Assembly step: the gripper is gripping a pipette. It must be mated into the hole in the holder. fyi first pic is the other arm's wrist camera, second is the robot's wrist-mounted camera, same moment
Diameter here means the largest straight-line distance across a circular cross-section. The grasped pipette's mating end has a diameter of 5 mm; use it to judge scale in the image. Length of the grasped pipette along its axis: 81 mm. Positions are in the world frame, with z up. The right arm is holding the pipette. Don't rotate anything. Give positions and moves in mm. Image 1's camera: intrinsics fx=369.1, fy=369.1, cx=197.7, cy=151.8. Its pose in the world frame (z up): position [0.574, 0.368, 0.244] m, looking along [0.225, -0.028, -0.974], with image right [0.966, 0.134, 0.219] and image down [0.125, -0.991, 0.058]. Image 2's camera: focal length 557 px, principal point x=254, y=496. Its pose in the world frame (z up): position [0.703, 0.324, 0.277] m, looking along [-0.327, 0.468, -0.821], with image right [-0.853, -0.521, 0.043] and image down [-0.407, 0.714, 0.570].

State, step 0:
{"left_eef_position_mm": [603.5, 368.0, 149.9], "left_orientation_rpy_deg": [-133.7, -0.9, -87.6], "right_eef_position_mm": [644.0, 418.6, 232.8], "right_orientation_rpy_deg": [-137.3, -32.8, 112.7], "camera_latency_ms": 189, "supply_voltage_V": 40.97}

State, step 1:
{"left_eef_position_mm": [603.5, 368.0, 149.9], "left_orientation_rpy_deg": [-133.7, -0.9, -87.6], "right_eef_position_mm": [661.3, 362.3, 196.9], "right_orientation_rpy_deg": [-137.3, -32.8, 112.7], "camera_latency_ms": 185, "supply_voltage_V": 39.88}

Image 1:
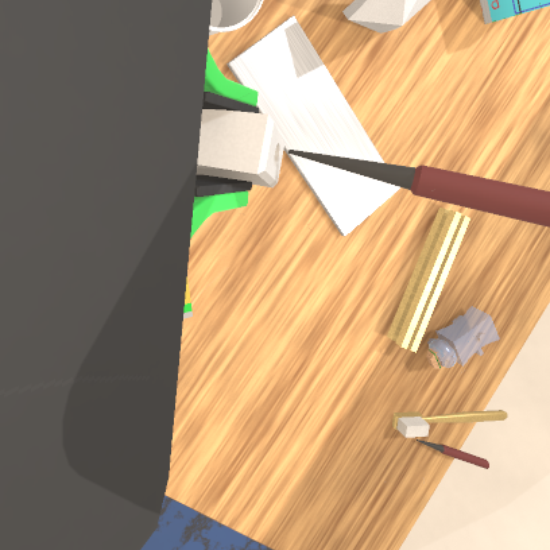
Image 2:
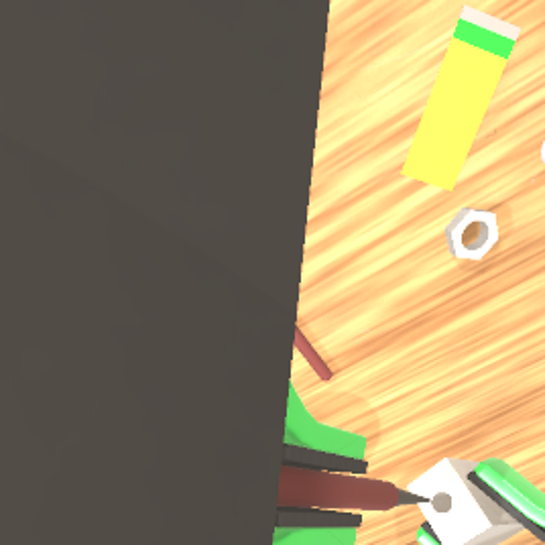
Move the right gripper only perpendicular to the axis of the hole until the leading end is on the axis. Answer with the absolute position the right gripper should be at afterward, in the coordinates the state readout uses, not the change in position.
[660.1, 361.0, 198.7]

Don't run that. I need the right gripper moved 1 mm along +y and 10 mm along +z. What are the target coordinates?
[661.3, 363.3, 206.9]

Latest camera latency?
185 ms
